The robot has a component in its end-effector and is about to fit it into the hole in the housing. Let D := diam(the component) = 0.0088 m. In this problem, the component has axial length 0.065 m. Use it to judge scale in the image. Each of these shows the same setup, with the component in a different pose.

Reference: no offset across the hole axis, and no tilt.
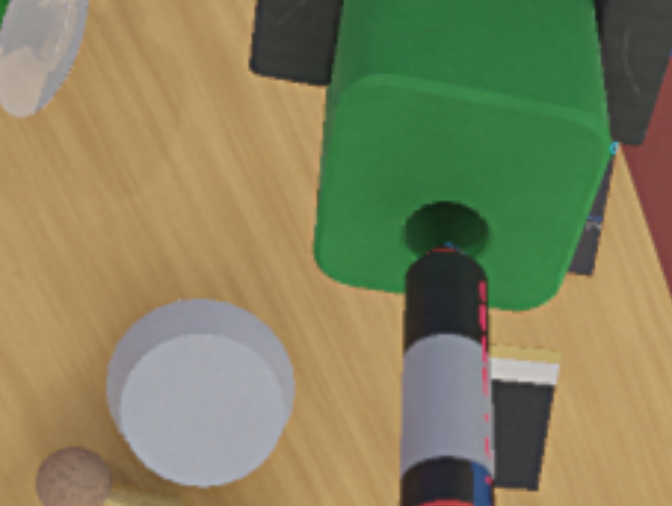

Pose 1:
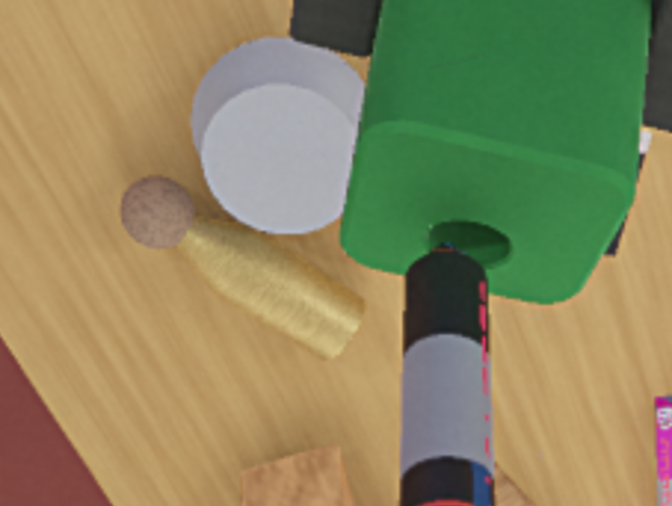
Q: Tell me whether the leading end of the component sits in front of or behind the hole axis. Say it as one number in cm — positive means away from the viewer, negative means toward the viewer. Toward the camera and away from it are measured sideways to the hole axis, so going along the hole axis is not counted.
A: -0.1

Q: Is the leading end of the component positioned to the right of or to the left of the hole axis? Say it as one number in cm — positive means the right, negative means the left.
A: -0.2

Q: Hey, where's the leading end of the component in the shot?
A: [446, 248]

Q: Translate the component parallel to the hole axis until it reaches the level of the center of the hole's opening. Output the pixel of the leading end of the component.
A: [447, 236]

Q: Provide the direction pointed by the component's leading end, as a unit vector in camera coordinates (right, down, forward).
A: [-0.04, -0.79, 0.61]

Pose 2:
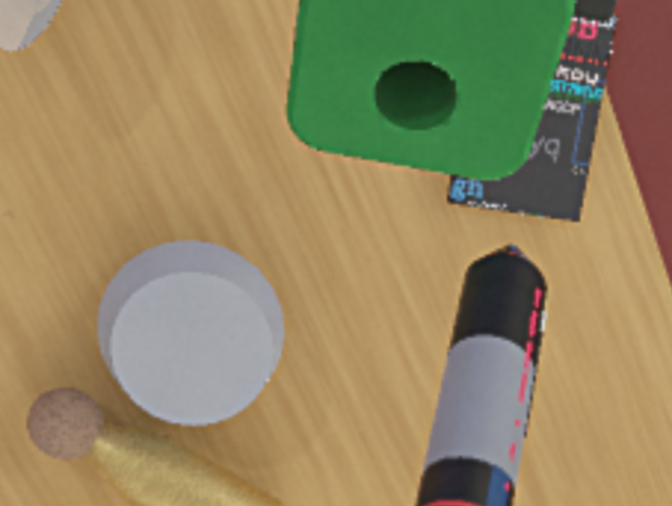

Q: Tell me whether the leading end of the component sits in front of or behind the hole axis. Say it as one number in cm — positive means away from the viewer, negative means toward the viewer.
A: 0.7

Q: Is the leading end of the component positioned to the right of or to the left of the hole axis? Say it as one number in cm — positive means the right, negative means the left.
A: 1.0

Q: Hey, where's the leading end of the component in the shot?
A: [511, 251]

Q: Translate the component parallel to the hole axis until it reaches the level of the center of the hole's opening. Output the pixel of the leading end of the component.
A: [506, 148]

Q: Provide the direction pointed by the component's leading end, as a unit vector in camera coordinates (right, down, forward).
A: [0.11, -0.78, 0.61]

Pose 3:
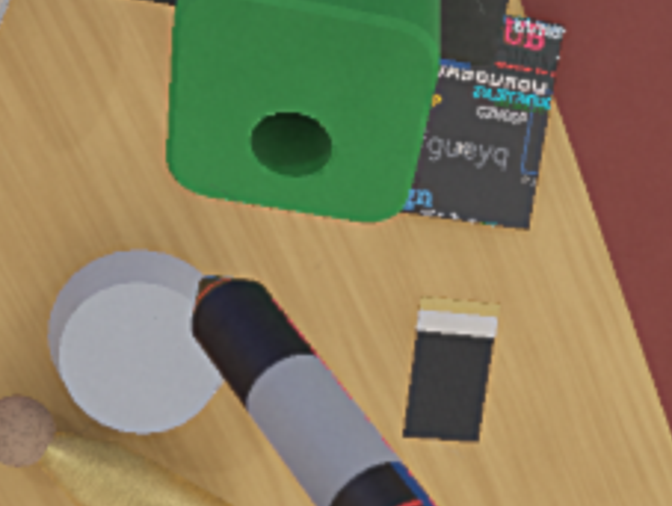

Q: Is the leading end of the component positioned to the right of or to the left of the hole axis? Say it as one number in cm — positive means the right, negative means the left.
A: -0.7

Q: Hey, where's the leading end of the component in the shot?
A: [207, 282]

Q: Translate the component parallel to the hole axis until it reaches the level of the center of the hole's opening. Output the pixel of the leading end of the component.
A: [228, 140]

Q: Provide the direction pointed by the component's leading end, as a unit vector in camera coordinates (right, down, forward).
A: [-0.57, -0.68, 0.46]

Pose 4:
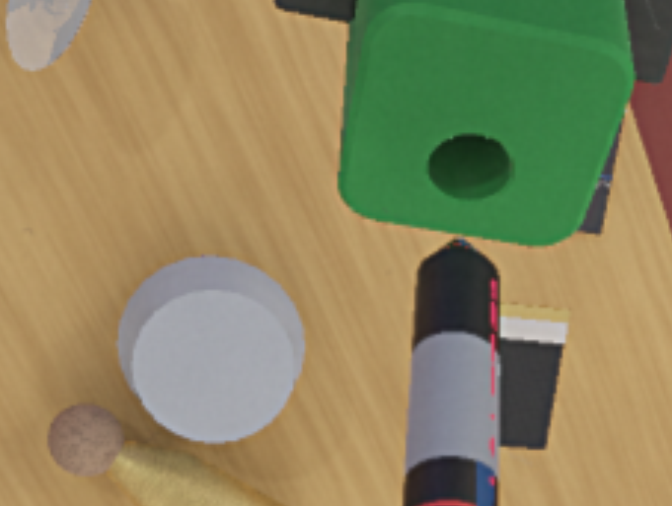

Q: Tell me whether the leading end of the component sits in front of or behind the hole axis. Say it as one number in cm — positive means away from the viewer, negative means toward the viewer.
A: 0.3

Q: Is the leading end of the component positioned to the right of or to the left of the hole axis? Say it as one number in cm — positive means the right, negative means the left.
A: -0.1

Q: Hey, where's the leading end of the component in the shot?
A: [459, 244]

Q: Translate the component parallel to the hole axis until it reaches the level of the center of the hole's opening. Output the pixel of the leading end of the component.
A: [458, 190]

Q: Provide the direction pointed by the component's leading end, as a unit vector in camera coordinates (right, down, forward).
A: [-0.01, -0.80, 0.60]

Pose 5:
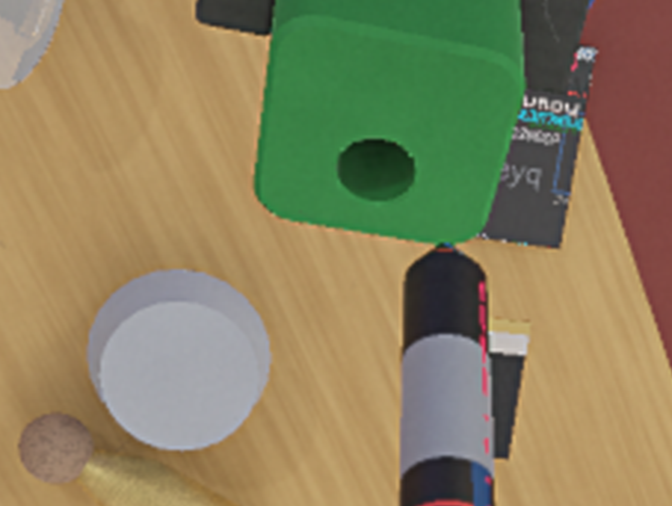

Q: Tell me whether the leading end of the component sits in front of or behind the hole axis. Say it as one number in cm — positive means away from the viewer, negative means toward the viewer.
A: -0.4

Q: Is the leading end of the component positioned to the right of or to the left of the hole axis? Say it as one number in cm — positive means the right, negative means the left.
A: 0.8

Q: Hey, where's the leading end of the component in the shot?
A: [445, 248]

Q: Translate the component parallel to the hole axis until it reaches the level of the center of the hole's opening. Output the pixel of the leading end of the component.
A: [444, 149]

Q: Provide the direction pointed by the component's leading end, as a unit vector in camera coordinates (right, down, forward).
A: [-0.05, -0.79, 0.61]

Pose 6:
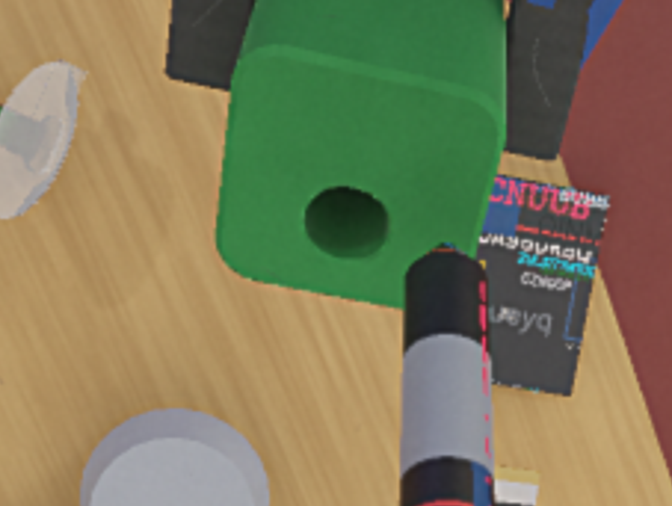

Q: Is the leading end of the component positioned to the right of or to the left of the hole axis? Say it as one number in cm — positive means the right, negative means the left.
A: 1.1

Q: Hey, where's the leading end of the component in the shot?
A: [446, 248]

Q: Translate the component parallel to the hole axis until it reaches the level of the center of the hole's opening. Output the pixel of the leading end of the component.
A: [446, 233]

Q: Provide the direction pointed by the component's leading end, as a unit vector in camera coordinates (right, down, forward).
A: [-0.04, -0.79, 0.61]
